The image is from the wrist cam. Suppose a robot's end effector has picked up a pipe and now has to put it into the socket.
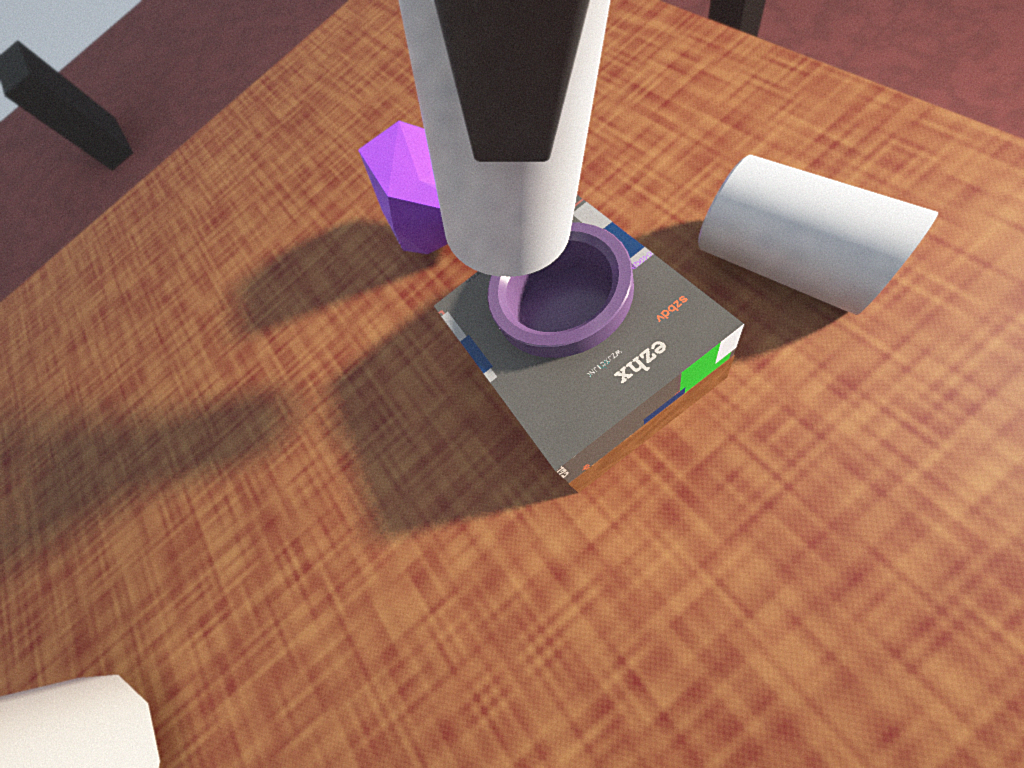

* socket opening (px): [555, 280]
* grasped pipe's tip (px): [507, 225]
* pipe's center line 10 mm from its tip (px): [507, 194]
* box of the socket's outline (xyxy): [504, 236, 611, 328]
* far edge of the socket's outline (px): [539, 242]
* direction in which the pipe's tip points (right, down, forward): [0.00, 0.40, 0.92]
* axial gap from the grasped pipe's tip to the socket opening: 25 mm
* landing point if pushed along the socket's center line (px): [533, 282]

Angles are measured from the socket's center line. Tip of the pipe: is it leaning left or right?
Left.

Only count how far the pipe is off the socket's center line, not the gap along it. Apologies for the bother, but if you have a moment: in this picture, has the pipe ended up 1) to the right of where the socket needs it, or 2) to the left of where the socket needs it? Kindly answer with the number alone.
2

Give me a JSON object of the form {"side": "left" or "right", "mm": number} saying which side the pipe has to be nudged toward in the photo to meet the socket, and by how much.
{"side": "right", "mm": 7}

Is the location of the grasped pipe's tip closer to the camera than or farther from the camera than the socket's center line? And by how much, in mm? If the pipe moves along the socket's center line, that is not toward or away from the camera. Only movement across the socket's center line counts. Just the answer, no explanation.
3 mm farther
